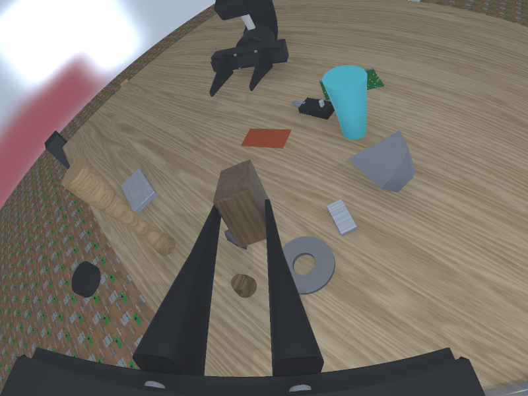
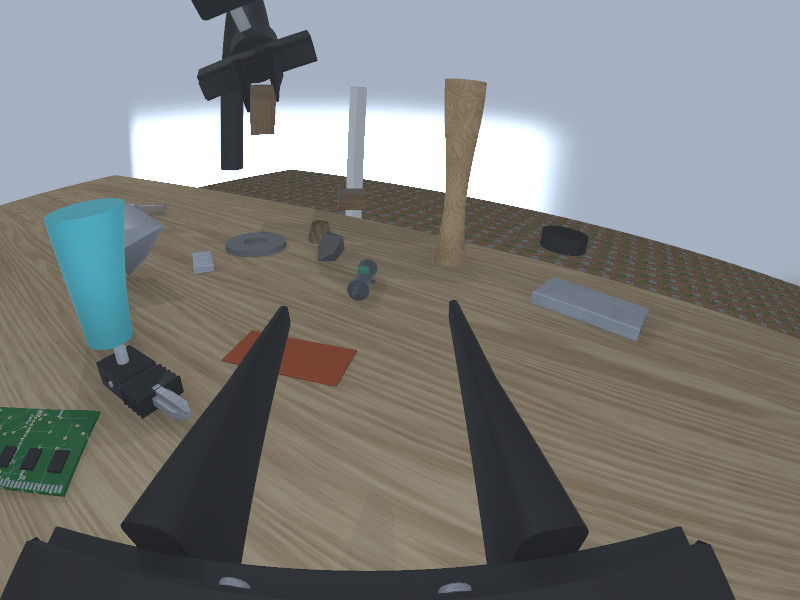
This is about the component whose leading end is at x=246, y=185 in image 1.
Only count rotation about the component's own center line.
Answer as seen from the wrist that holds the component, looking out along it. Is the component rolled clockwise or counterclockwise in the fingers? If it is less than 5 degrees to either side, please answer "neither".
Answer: counterclockwise
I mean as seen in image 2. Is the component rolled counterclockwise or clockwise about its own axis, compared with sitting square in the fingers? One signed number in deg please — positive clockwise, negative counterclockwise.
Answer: 21
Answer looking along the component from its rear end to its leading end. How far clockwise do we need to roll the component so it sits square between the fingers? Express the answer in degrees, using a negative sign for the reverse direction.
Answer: 21
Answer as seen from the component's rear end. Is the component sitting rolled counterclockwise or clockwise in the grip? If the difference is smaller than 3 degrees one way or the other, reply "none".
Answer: counterclockwise
